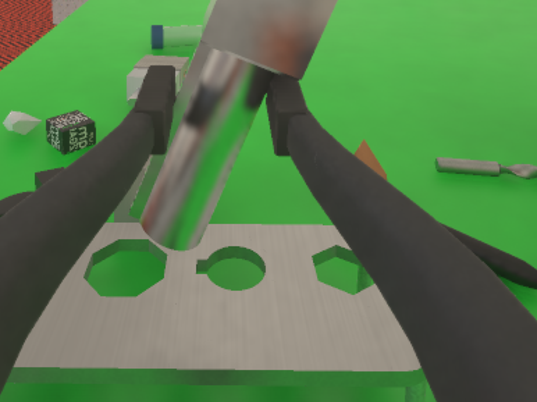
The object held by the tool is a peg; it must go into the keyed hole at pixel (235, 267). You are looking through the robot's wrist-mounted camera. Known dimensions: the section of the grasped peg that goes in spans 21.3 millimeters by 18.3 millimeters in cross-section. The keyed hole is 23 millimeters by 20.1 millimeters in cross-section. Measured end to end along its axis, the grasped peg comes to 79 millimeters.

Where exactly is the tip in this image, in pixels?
(171,225)
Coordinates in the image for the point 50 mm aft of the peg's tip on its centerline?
(240,63)
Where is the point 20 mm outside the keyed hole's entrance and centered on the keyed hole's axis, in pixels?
(236,211)
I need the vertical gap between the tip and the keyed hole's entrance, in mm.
30.9 mm
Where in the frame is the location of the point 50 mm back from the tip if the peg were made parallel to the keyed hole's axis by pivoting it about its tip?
(169,50)
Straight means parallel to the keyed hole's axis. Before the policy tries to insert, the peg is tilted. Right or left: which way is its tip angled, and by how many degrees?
Left, 22 degrees
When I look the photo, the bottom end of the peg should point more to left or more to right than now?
right
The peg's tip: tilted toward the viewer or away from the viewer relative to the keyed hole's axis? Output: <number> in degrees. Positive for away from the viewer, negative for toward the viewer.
1
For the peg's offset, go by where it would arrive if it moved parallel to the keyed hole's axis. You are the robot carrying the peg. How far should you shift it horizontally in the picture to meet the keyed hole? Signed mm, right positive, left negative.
+19.5 mm
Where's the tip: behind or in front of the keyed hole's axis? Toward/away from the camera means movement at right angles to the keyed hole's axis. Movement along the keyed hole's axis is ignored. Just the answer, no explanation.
in front
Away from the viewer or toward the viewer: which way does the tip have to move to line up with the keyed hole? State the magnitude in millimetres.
away, 21.6 mm
